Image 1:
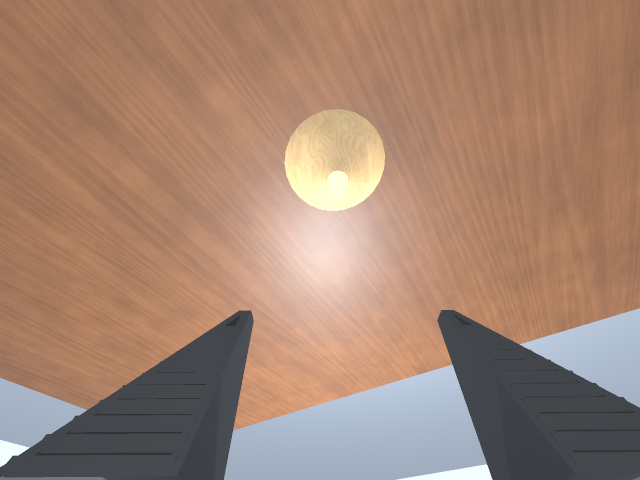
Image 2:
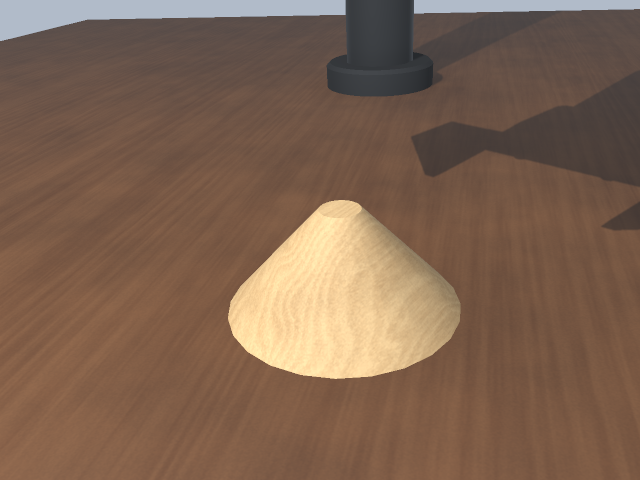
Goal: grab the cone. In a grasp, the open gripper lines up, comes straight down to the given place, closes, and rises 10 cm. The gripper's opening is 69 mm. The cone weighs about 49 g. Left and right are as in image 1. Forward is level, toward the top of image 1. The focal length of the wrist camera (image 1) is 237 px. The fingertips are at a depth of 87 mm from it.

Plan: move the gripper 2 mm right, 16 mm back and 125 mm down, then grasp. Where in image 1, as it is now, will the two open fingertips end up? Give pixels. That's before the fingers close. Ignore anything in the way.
(292, 208) and (374, 208)

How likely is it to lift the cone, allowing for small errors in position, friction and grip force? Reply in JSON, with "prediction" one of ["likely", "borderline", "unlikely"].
{"prediction": "unlikely"}
